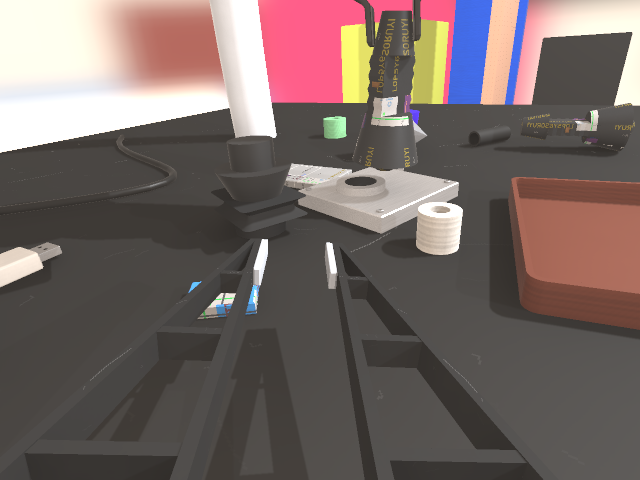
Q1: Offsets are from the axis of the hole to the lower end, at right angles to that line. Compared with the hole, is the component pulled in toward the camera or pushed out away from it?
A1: Pulled in

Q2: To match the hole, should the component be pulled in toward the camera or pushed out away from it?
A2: Pushed out

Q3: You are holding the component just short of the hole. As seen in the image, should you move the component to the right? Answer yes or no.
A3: No

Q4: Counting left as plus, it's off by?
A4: -15 mm

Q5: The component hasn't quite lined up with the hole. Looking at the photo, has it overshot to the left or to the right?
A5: It has overshot to the right.

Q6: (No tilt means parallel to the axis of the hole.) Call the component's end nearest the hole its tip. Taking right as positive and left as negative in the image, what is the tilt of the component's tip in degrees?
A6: -3.6°

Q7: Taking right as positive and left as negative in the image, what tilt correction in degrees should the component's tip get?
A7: 3.6°

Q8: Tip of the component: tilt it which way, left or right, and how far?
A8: 3.6° to the right
